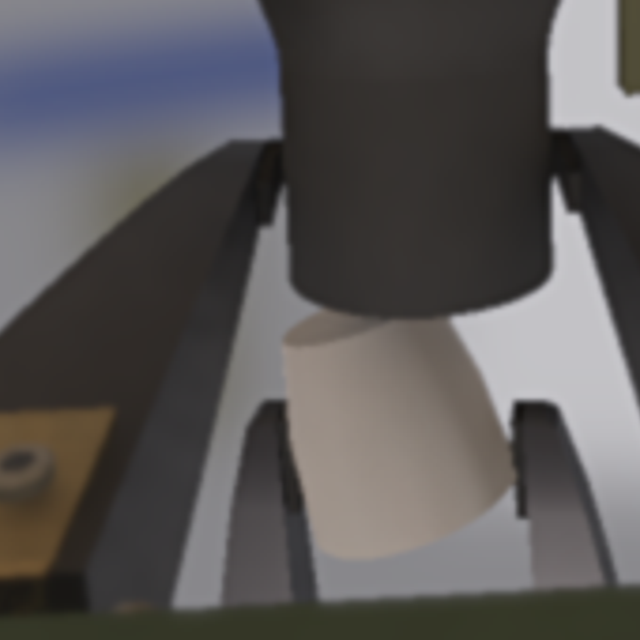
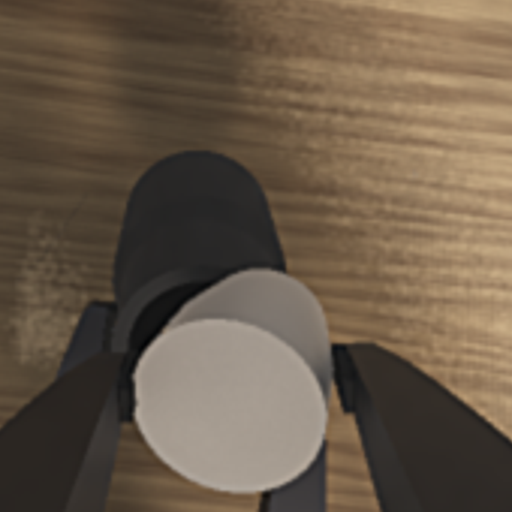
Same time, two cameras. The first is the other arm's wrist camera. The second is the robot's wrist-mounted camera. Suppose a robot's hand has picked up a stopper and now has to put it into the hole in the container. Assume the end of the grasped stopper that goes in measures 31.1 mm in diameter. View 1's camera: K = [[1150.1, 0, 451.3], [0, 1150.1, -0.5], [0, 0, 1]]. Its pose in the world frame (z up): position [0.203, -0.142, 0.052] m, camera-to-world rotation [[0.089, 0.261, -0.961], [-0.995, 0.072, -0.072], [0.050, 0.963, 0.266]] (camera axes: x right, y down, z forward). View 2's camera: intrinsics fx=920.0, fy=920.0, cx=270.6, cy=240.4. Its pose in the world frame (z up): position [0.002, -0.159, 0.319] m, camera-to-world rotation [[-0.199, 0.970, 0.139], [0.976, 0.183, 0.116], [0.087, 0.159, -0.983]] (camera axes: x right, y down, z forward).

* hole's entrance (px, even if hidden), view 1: [422, 268]
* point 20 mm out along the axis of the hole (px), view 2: [205, 396]
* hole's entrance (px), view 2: [203, 351]
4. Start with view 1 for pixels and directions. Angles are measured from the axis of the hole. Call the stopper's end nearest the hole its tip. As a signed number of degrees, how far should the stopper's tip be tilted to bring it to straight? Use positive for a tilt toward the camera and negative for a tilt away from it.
+7°
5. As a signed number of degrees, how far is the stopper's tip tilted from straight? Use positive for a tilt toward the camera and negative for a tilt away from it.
-7°
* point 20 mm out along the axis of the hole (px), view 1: [426, 400]
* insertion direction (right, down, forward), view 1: [-0.03, -0.99, -0.12]
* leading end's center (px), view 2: [265, 326]
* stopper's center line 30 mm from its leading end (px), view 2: [227, 409]
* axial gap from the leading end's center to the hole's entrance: 11 mm
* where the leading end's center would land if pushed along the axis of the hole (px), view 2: [260, 305]
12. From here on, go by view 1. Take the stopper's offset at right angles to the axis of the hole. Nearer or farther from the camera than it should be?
farther
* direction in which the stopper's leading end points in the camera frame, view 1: [-0.30, -0.95, -0.01]
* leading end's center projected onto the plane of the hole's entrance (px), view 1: [354, 244]
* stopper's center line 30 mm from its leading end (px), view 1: [417, 497]
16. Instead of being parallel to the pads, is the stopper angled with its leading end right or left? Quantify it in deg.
left, 15 degrees
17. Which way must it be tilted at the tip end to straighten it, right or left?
right
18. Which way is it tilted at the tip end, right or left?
left
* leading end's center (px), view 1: [357, 313]
